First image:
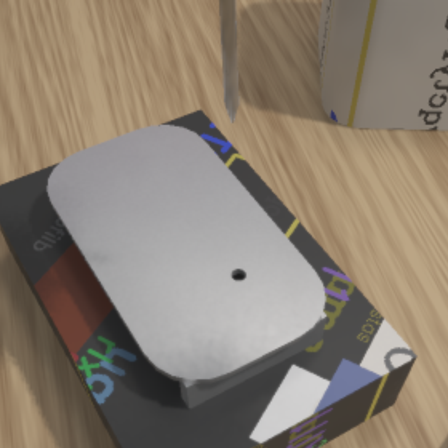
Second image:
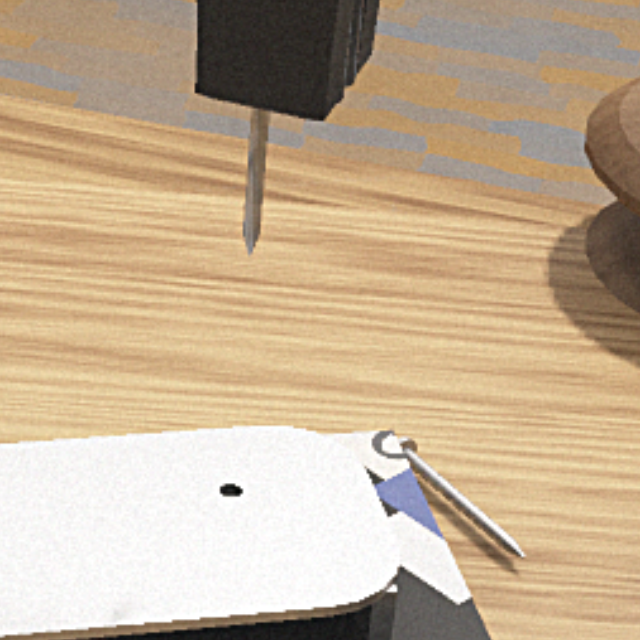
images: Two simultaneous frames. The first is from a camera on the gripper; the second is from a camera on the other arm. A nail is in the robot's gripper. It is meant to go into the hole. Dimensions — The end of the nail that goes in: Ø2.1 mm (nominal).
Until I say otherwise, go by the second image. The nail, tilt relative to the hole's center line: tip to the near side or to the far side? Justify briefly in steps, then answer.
If it were straight, the nail would be seen about 59° from end-on
It's seen about 57° from end-on
Its rear end leans 59 - 57 = 2° to the near side, so its tip points to the far side
Final answer: far side
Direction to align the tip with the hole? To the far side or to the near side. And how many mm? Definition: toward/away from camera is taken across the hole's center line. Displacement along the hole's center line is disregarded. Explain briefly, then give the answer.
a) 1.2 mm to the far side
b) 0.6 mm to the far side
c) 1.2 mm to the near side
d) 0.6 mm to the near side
The second image: tip at (249,255), hole at (230,490)
The first image: tip at (232,122), hole at (238,274)
Let g be the gap along the axis, d the offset away from the second image's camera, and s the offset to the right in the second image
s ≈ -0.2 mm
In the second image it looks 27.9 mm out along the axis: 0.81 g + 0.59 d = 27.9
In the first image it looks -1.2 mm across the axis (right is positive): 0.96 d + 0.28 s = -1.2
Solving: g = 35.3 mm, d = -1.2 mm
Final answer: a
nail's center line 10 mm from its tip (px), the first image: (229,59)
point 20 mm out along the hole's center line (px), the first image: (239,199)
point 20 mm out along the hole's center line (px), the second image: (242,357)
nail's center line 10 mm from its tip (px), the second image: (255,183)
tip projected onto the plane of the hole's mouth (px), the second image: (228,496)
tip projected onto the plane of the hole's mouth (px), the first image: (232,275)
